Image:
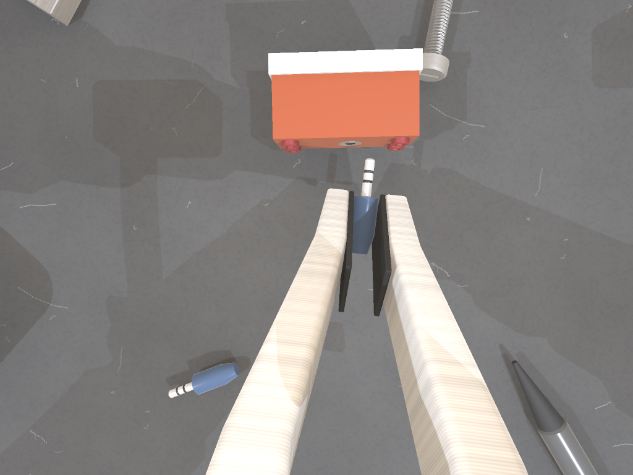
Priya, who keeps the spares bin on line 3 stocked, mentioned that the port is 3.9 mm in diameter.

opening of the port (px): (350, 143)
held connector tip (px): (370, 158)
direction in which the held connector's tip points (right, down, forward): [0.11, -0.99, -0.07]
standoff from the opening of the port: 6.7 mm
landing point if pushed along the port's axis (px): (370, 140)
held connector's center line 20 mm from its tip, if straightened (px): (370, 214)
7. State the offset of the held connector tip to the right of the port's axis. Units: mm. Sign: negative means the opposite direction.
7.3
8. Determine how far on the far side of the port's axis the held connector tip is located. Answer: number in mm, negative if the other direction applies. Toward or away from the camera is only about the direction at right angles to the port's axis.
-5.1
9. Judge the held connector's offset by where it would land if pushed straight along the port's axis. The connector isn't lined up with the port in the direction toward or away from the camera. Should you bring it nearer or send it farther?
Farther
